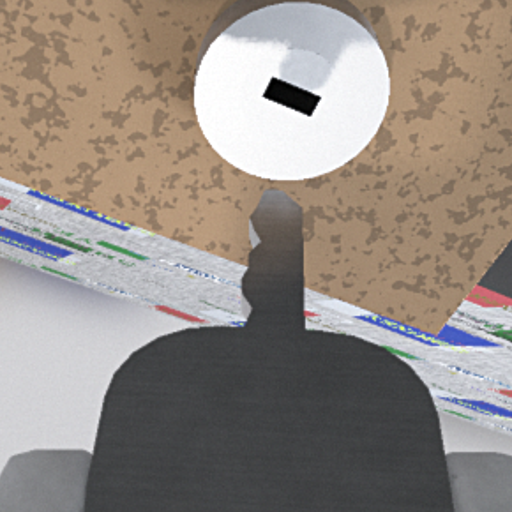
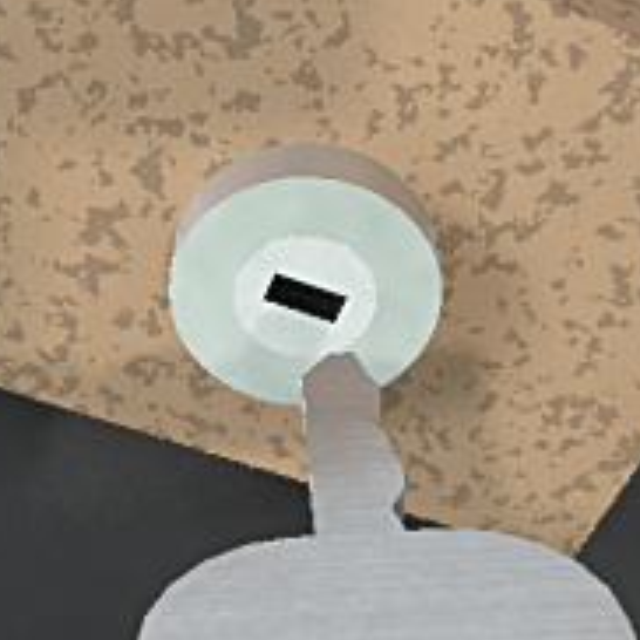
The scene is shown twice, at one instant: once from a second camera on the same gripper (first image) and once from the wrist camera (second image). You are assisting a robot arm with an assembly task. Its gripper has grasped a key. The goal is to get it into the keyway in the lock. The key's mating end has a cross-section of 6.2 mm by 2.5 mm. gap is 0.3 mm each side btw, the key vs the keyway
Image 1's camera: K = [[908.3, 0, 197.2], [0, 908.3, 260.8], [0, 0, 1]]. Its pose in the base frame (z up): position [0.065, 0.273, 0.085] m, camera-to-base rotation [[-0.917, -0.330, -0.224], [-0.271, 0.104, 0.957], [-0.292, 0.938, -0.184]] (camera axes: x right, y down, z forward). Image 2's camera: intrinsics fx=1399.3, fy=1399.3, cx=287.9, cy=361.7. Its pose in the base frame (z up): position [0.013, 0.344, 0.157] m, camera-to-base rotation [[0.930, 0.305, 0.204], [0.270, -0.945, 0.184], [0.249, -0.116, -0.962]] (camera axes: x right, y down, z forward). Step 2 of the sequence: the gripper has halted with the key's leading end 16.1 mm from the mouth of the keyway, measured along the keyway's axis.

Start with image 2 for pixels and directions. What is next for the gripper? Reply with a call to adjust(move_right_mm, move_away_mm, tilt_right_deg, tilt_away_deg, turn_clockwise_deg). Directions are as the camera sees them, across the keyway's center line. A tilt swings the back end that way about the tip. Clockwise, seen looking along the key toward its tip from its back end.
adjust(-2.8, 4.4, -3, 4, 24)

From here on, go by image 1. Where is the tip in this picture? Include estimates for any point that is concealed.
[272, 199]

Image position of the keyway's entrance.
[291, 96]

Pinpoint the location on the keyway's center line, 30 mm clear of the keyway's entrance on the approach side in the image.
[313, 239]

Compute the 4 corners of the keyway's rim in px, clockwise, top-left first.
[272, 75], [322, 96], [310, 117], [261, 96]

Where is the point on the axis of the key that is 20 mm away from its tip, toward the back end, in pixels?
[270, 328]

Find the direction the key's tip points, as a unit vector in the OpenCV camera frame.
[0.07, -0.64, 0.76]

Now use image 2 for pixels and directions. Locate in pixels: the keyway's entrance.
[305, 298]

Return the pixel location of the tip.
[341, 366]

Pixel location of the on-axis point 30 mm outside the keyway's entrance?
[302, 541]

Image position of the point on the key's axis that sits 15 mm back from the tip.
[358, 489]

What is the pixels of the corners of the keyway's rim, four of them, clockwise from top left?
[274, 271], [348, 296], [334, 323], [262, 299]

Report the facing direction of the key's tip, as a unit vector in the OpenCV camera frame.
[-0.04, -0.53, 0.85]

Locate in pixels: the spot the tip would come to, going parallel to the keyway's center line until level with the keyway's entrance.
[338, 253]

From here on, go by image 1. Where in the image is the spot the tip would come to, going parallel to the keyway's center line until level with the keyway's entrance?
[265, 129]
